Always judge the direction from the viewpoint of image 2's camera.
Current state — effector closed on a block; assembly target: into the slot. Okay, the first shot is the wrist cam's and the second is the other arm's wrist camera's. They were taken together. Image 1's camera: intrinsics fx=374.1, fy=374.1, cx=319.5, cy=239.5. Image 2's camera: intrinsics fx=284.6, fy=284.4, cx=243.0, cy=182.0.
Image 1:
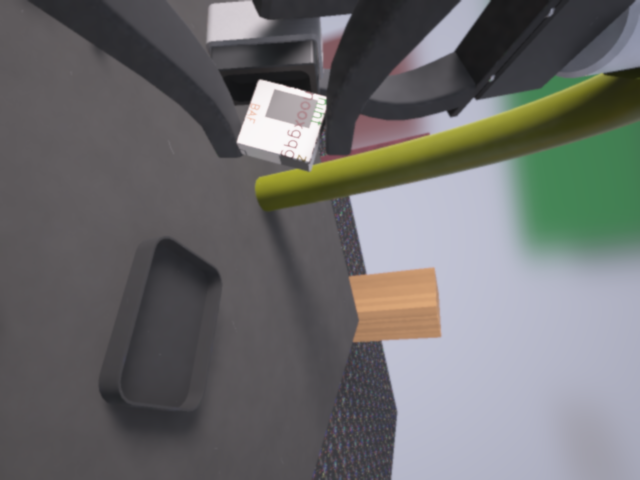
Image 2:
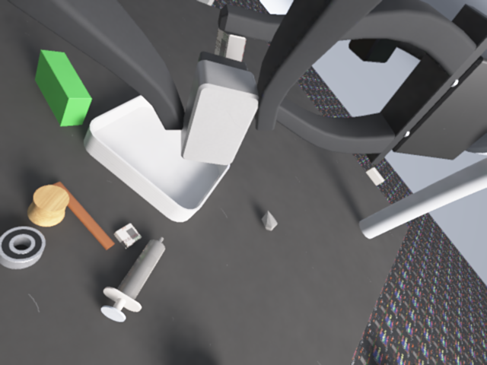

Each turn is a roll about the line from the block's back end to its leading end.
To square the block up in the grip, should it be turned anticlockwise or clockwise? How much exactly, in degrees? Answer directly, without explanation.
1° anticlockwise
